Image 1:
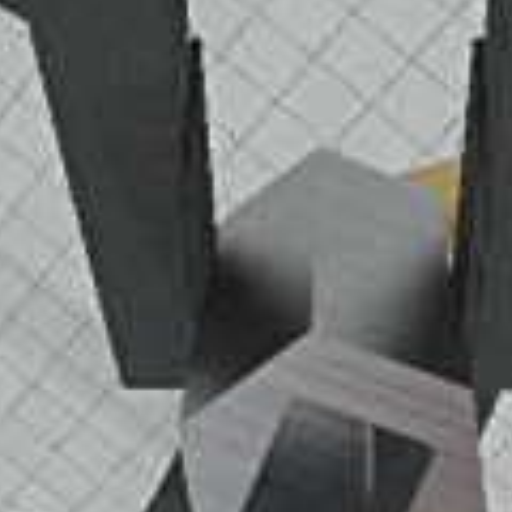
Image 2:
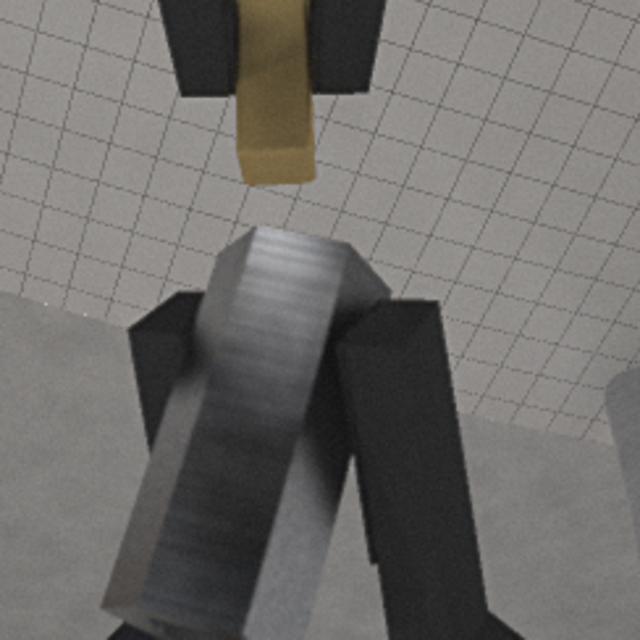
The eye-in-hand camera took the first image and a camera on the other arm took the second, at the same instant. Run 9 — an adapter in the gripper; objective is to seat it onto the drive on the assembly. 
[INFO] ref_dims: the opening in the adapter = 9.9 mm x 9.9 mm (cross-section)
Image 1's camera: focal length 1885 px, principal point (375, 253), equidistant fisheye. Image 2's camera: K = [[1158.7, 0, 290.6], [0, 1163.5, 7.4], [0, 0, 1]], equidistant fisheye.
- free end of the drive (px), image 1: (407, 242)
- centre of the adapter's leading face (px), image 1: (336, 264)
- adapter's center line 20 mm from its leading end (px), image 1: (336, 345)
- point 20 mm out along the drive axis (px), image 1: (365, 264)
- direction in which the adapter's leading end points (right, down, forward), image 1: [-0.02, -0.31, 0.95]
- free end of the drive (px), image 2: (277, 171)
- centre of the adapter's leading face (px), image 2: (304, 270)
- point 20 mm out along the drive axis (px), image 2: (280, 321)
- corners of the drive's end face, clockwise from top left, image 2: (242, 159), (307, 155), (310, 183), (248, 186)
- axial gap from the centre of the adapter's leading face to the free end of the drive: 14 mm
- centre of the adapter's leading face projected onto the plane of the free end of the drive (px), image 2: (301, 163)
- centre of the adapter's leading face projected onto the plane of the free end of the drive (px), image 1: (368, 249)

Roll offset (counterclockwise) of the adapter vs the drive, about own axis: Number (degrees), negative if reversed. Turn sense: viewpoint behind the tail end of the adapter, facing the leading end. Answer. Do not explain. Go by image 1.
-2

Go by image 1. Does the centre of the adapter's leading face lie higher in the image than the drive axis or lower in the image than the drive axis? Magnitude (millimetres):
1 mm lower

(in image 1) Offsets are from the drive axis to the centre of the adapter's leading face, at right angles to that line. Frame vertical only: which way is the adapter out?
Toward the bottom

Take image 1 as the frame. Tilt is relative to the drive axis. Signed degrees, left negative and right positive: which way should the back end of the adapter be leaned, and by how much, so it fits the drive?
-12°

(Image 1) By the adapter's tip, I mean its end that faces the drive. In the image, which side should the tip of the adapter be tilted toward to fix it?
Right

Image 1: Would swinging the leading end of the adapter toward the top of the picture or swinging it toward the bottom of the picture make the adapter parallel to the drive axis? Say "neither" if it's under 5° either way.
down

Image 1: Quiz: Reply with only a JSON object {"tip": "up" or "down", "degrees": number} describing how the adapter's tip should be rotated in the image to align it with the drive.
{"tip": "down", "degrees": 12}

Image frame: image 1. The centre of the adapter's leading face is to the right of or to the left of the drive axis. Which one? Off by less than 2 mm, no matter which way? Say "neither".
left
